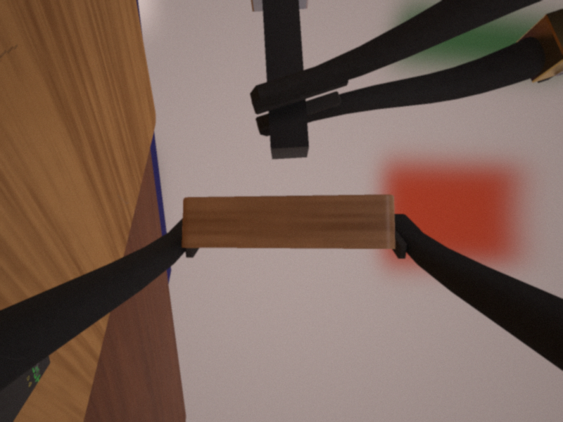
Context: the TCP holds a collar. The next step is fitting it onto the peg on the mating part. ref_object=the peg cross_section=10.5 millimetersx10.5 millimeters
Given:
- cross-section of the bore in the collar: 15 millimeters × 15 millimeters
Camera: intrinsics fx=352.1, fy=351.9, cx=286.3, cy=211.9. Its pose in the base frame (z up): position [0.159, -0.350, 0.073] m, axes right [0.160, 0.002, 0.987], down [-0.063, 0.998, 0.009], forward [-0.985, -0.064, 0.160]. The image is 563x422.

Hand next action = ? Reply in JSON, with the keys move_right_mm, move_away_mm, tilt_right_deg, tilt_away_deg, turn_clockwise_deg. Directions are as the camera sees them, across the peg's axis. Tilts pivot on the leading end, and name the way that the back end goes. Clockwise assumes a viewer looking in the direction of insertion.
{"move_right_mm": -0.6, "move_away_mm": -4.1, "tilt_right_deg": 4, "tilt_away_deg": -3, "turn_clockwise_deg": 8}
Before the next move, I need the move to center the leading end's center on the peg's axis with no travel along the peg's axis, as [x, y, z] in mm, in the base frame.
[3.9, -0.2, -1.4]
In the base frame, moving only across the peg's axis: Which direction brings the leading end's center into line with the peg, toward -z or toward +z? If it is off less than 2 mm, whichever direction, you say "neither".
neither
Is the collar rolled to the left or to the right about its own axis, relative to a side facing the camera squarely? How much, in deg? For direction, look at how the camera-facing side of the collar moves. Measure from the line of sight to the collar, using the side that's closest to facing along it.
left, 6.3°
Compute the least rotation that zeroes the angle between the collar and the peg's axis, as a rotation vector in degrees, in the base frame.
[3, 0, -3]
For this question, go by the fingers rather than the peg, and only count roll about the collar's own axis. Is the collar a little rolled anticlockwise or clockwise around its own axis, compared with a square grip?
anticlockwise
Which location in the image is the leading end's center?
(295, 206)
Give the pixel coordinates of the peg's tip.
(289, 153)
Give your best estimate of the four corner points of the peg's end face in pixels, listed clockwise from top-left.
(270, 148), (309, 146), (307, 157), (272, 159)
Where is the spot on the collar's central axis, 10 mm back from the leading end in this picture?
(295, 240)
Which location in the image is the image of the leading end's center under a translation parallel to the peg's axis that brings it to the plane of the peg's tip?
(292, 157)
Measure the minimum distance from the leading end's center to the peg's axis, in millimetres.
4 mm
